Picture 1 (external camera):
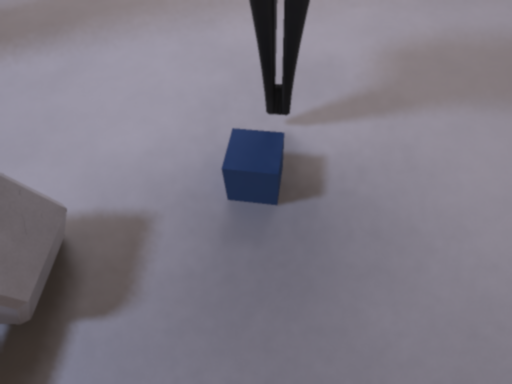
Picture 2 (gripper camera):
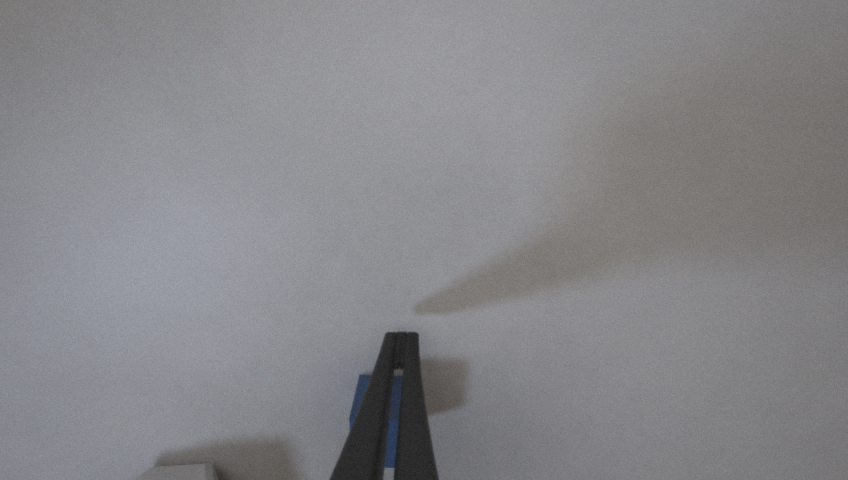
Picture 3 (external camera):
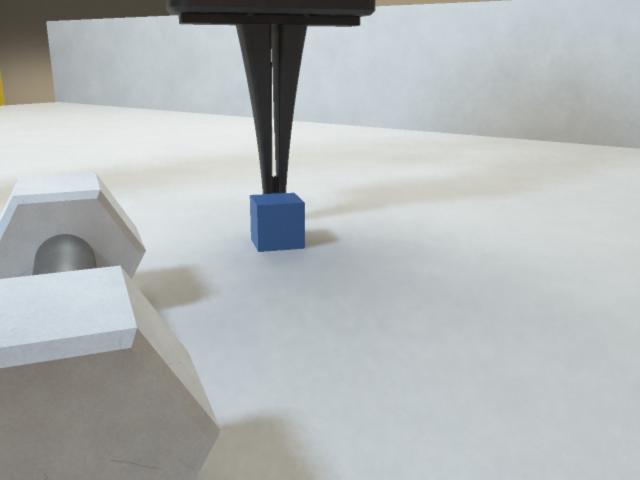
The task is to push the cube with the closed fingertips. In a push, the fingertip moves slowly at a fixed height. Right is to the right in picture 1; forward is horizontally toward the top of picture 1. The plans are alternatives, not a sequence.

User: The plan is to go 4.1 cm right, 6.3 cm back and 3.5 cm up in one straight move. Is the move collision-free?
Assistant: Yes.

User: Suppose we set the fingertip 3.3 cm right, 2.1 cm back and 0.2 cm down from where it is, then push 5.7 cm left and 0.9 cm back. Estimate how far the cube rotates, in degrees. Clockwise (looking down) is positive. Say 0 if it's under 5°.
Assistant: -11

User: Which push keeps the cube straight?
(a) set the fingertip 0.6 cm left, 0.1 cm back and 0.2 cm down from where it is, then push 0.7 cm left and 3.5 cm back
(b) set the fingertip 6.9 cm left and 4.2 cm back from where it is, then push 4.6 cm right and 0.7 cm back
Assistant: (a)
